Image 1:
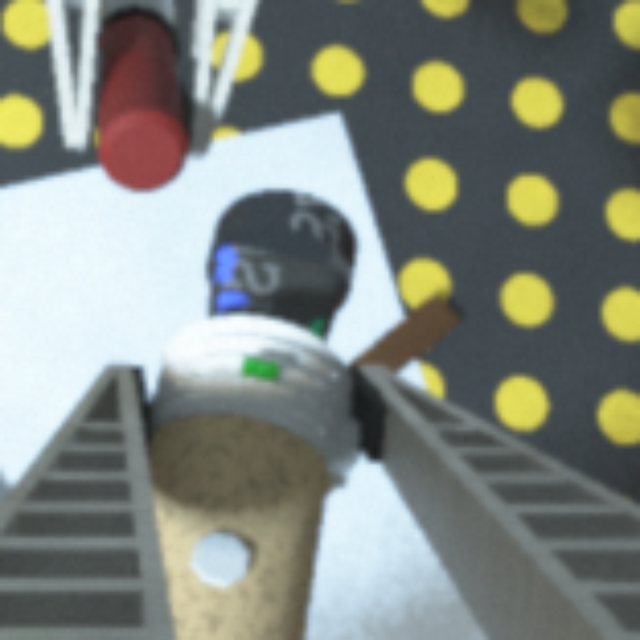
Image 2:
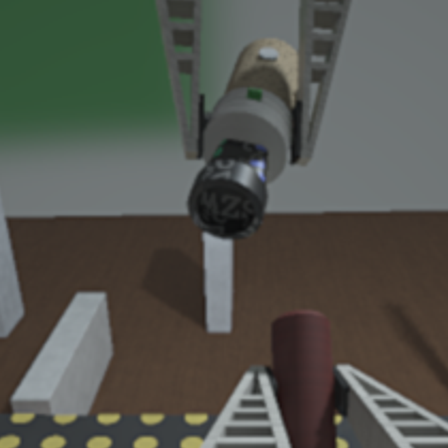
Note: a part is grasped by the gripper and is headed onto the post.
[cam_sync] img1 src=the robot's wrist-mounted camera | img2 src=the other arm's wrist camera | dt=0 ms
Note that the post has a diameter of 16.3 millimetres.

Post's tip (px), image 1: (144, 156)
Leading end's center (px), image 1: (285, 241)
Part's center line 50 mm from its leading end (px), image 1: (229, 507)
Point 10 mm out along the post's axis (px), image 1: (146, 182)
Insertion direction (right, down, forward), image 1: [0.01, -0.60, 0.80]
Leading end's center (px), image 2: (224, 211)
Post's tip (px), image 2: (299, 319)
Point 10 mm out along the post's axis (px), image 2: (298, 286)
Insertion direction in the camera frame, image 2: [0.00, 0.95, -0.30]
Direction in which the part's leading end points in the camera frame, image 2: [-0.22, 0.79, -0.57]
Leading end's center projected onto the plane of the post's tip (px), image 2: (225, 315)
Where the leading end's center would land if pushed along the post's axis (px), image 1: (260, 151)
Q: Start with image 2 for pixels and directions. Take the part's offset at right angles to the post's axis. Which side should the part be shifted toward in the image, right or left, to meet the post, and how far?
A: Right, 20 mm
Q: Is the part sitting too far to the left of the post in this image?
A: Yes
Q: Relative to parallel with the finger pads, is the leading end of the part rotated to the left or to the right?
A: Left
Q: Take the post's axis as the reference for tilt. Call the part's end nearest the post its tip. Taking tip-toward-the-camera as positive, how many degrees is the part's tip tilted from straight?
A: 19 degrees
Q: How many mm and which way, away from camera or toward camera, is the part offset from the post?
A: 5 mm toward the camera.
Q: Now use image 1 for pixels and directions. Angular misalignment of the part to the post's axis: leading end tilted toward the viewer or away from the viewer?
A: Toward
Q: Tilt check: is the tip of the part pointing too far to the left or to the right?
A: right
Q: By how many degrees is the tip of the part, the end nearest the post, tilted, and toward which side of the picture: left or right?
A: 18° to the right
